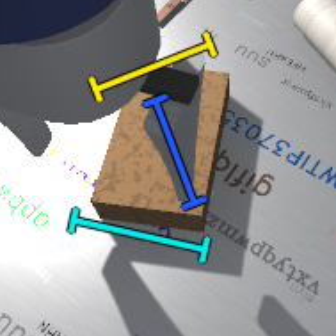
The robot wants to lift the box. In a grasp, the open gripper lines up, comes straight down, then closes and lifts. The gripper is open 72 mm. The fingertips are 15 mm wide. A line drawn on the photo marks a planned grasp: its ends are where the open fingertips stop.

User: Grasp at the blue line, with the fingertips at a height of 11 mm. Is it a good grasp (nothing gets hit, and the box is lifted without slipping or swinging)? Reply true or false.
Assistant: false
